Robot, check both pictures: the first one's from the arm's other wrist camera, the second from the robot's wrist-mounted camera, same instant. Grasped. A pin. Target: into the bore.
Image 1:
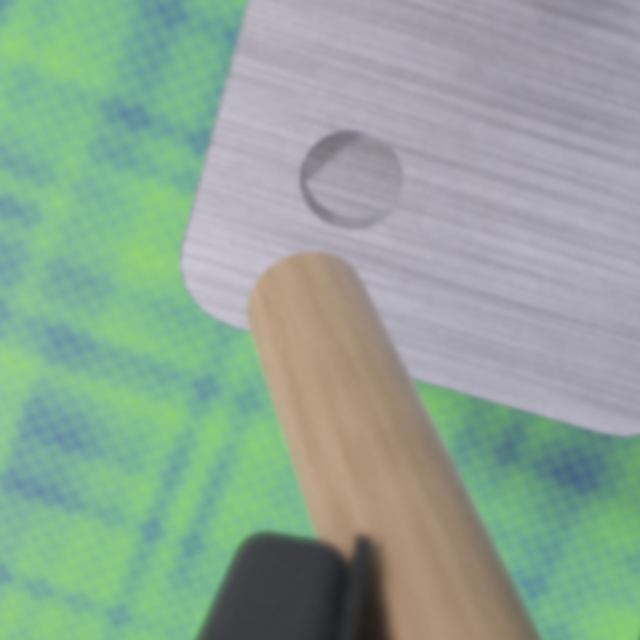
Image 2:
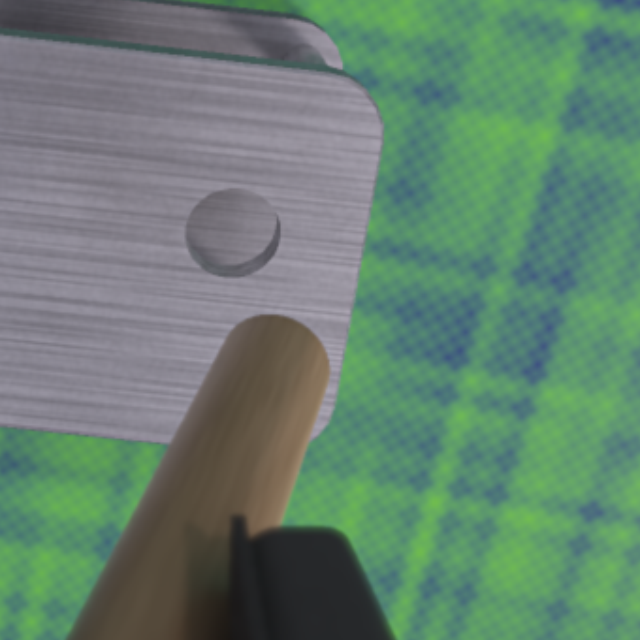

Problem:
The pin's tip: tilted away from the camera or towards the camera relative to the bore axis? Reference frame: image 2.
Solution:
away
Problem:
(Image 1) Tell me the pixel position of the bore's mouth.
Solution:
(351, 180)
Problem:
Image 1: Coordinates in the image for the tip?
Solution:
(307, 306)
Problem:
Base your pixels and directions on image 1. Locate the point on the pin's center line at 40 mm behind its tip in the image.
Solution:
(434, 617)
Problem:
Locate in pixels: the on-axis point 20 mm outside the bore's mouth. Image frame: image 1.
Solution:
(331, 252)
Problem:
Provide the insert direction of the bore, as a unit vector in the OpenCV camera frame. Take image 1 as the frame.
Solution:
[0.00, -0.28, 0.96]
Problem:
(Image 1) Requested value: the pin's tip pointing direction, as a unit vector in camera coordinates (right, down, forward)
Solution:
[-0.29, -0.33, 0.90]
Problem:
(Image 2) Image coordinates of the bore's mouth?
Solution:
(232, 233)
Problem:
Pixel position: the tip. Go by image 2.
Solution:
(274, 365)
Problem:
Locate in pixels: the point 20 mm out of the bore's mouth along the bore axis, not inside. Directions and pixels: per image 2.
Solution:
(251, 307)
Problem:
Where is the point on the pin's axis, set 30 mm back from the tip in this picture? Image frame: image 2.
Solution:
(195, 548)
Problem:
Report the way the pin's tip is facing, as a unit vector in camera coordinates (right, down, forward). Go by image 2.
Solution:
[0.30, -0.26, 0.92]
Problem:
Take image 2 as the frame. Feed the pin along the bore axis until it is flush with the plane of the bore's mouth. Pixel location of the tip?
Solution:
(239, 233)
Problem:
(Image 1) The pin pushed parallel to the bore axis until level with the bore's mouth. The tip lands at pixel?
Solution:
(345, 179)
